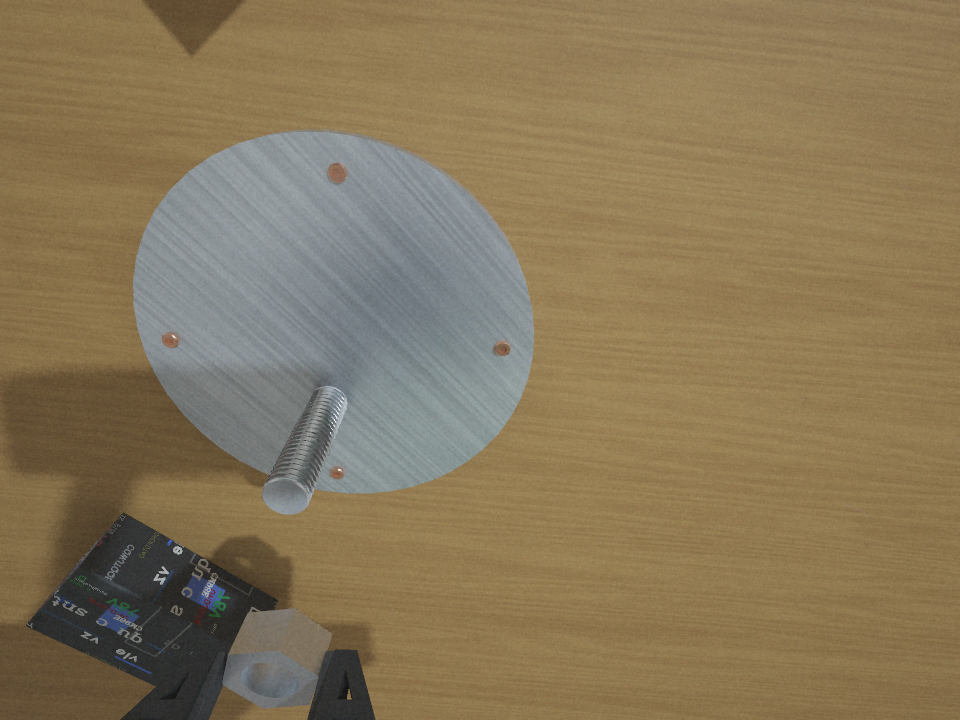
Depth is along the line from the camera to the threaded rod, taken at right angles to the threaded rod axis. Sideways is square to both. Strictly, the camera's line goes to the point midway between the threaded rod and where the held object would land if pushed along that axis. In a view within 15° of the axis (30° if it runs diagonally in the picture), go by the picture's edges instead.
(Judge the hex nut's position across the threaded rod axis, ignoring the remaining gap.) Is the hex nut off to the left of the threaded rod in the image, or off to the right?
It's off to the right.

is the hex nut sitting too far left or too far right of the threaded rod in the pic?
too far right

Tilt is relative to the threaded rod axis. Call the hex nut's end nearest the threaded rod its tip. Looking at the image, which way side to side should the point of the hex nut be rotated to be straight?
Left

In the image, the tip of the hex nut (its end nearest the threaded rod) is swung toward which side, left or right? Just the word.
right

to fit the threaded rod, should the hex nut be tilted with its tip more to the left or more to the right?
left

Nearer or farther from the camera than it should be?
farther

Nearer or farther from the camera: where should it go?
nearer
